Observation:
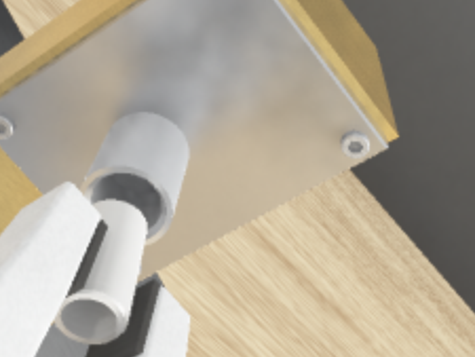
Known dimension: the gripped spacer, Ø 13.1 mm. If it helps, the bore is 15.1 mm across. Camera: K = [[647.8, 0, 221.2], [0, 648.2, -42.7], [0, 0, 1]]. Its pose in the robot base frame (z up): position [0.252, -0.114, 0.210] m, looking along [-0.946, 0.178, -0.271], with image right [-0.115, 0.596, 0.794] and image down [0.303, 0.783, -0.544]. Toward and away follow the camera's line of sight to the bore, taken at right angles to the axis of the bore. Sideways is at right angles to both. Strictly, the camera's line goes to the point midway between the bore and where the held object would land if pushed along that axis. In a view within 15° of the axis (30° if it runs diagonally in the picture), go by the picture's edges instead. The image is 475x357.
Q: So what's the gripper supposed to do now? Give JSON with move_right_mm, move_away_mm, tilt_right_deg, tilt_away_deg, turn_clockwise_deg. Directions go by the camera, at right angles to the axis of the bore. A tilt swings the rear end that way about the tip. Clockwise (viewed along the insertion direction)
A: {"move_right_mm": 0.7, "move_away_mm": -0.4, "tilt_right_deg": -5, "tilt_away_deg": -4, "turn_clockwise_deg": 0}

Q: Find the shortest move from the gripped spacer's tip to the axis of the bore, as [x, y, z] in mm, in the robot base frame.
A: [0.0, 0.3, 0.7]

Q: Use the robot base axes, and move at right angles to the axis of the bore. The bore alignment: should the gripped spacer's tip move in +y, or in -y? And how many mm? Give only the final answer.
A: 0.3 mm +y

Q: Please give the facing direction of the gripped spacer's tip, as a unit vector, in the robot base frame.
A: [-0.99, -0.11, 0.01]

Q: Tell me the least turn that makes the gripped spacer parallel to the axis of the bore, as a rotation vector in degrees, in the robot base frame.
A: [0, 0, -6]
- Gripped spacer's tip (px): (114, 225)
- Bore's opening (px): (124, 207)
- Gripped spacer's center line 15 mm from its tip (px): (96, 290)
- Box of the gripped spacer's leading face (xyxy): [82, 199, 146, 249]
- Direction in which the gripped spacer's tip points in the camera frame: [0.06, -0.39, 0.92]
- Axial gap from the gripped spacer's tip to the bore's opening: 5.1 mm
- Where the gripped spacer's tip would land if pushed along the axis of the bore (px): (121, 207)
